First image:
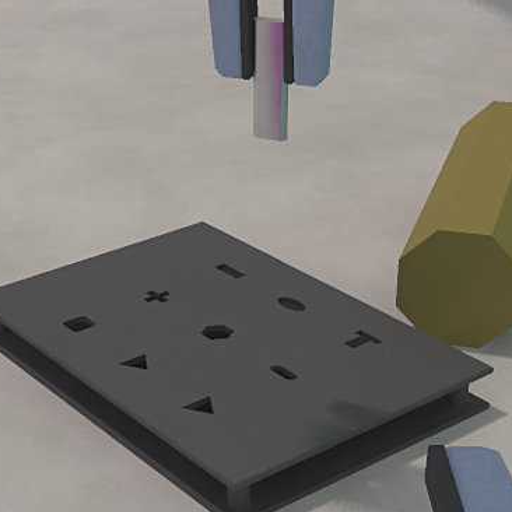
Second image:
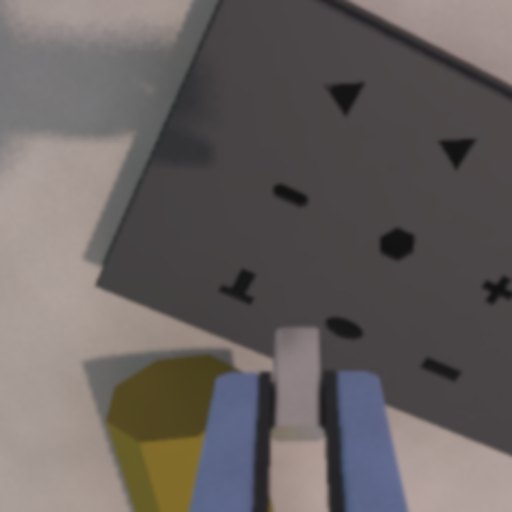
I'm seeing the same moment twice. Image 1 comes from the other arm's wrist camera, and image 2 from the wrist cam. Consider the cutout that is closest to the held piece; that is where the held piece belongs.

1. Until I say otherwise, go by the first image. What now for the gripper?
Turn the held piece 27° clockwise, as seen from its back end. Shift the held piece 3.8 mm right and 3.1 mm to the far side. Then push it straight in.
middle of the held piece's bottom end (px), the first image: [270, 137]
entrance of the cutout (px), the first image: [284, 372]
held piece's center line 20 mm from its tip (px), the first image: [271, 42]
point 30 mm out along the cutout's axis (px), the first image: [286, 256]
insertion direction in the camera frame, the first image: [0.03, 0.85, 0.53]
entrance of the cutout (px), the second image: [290, 195]
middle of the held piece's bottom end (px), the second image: [298, 335]
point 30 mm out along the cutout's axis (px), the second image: [287, 267]
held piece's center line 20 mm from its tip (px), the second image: [297, 413]
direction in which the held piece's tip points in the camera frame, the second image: [0.01, -0.57, 0.82]
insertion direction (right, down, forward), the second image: [0.01, -0.57, 0.82]
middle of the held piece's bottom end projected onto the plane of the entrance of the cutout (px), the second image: [300, 176]
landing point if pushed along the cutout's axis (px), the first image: [268, 378]
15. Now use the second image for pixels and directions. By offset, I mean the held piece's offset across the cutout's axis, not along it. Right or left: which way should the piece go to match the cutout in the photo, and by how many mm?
Left, 2.1 mm
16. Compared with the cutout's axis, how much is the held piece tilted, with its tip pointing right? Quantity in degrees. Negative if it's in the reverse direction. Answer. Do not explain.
0
